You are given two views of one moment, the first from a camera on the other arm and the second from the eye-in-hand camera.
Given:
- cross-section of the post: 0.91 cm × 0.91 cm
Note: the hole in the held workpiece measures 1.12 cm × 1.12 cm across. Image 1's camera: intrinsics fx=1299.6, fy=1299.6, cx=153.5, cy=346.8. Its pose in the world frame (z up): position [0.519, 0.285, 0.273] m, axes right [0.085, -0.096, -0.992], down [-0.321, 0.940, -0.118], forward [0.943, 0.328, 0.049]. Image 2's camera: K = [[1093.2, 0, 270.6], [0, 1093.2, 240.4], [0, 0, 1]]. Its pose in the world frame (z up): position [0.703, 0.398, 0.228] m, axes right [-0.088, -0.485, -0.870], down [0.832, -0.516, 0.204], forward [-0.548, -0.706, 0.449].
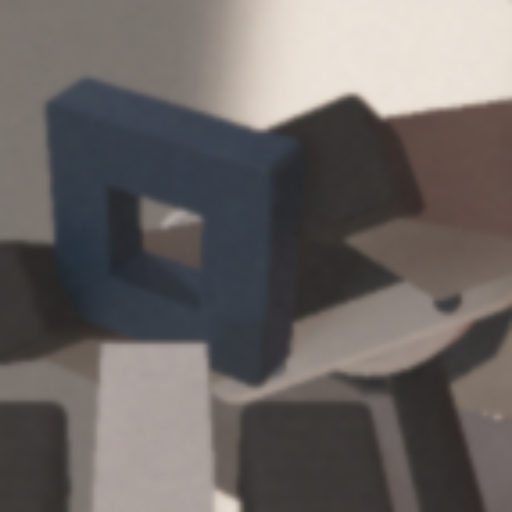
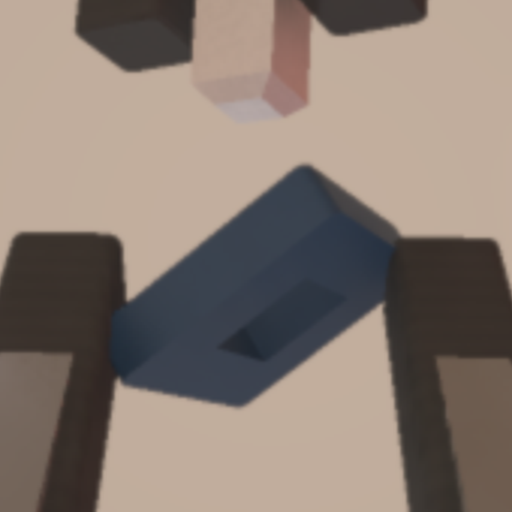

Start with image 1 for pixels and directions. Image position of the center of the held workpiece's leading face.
(153, 248)
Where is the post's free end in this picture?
(153, 373)
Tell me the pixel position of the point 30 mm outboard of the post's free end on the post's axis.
(153, 212)
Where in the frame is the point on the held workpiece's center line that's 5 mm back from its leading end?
(180, 225)
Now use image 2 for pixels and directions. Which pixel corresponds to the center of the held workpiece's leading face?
(254, 274)
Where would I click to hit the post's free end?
(249, 111)
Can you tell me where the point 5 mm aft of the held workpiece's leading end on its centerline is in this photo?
(279, 313)
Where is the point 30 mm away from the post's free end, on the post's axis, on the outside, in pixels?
(233, 400)
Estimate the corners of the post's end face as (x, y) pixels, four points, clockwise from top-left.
(213, 104), (261, 97), (283, 117), (237, 124)
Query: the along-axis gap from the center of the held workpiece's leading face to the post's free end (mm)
17 mm
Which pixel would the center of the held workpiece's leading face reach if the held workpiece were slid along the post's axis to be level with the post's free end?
(262, 122)
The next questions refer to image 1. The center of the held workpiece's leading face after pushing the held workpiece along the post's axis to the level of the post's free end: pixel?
(153, 343)
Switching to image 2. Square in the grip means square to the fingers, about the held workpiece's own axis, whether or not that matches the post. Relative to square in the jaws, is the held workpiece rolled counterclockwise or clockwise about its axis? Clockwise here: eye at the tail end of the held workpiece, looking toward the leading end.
counterclockwise
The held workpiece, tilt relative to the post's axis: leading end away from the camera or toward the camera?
away
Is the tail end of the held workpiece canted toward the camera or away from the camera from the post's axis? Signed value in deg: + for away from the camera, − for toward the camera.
-14
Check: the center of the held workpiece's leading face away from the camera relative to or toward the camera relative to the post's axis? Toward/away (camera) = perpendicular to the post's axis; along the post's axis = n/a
away
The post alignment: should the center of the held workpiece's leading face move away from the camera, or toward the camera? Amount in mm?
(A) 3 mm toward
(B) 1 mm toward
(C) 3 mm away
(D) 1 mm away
A
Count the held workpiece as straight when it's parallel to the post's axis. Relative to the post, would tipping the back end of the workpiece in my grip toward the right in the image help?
No
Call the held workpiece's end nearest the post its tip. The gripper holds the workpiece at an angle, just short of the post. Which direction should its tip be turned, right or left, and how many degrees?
Right, 31 degrees
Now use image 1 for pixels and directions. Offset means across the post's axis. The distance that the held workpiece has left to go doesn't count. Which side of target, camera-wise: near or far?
Near.
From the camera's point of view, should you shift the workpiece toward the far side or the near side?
The far side
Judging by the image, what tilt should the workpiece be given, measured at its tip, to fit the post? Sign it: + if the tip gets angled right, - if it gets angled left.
34°
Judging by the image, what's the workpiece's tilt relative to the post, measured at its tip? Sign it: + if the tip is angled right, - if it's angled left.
-34°
